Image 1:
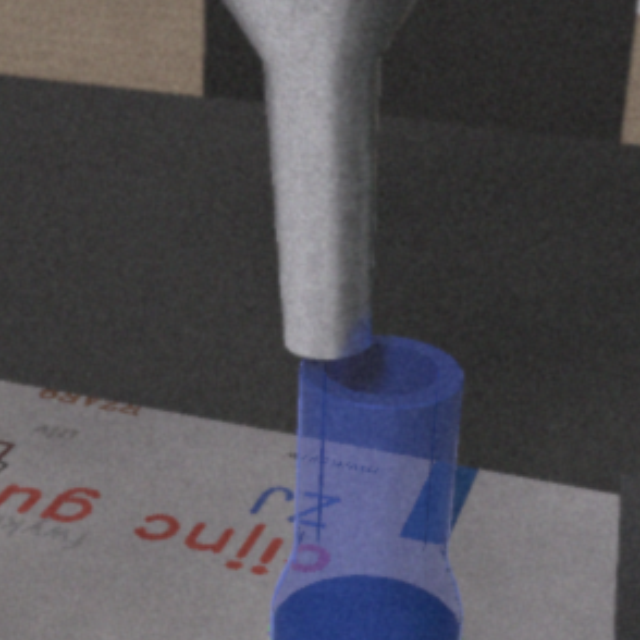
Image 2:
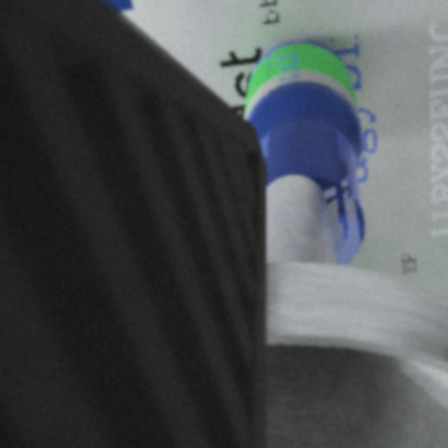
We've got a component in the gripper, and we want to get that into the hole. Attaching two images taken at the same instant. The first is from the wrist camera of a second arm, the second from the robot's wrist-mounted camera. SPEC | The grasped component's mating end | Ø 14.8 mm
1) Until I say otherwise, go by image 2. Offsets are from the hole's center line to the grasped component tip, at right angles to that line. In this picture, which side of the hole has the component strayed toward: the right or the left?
It has strayed toward the left.

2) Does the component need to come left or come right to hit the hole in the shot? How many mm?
Right, 2.2 mm

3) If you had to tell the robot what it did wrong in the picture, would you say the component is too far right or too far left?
I'd say it's too far left.

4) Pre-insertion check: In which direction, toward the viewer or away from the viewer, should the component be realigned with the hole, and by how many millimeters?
Away from the viewer, 7.3 mm

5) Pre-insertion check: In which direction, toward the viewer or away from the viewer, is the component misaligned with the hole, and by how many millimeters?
Toward the viewer, 7.3 mm

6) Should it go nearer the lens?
No

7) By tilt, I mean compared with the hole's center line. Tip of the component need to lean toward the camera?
Yes

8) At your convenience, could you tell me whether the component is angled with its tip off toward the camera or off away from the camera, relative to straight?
Away

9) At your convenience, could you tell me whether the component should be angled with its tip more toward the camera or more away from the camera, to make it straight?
Toward
